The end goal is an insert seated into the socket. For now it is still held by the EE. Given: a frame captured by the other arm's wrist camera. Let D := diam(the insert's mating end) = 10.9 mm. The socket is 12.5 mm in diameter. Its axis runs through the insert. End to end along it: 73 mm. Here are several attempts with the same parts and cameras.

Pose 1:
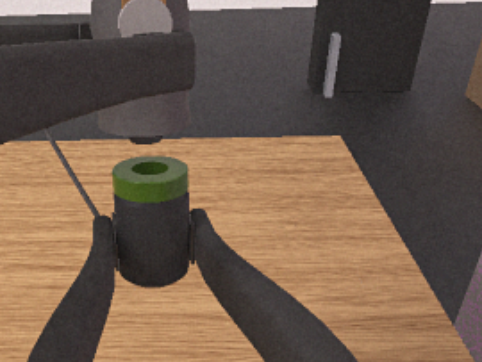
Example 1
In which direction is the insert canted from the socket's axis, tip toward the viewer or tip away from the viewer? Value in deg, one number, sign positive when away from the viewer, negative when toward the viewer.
0

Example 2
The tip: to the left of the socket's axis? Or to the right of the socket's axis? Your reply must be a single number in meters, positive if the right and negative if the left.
-0.0011

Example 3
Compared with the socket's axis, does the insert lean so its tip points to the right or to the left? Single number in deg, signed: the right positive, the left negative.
0
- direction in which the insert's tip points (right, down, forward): [0.03, 0.90, 0.44]
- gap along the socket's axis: 0.0095 m

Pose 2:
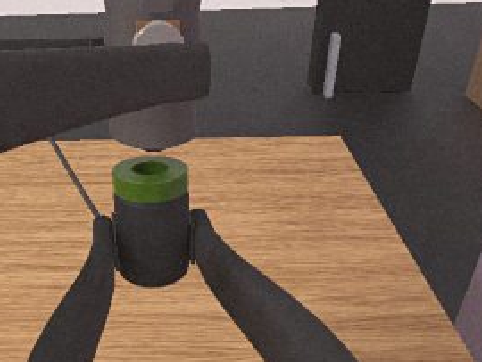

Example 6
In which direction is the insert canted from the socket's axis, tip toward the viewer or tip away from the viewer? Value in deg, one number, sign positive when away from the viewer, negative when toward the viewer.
8

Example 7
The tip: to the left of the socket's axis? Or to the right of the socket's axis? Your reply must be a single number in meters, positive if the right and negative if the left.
0.0014

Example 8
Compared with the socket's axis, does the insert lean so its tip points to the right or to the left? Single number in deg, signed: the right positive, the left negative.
-1
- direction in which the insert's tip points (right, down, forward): [0.00, 0.83, 0.55]
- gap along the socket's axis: 0.0052 m

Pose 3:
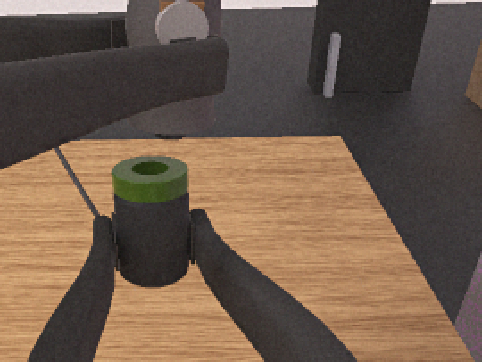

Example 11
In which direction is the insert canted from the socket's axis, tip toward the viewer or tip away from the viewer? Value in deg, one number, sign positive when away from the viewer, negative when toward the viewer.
4

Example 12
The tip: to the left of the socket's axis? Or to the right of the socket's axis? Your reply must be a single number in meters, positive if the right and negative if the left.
0.0069

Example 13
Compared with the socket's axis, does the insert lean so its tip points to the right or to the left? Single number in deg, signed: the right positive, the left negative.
-3
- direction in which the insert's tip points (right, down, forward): [-0.02, 0.86, 0.50]
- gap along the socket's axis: 0.0090 m
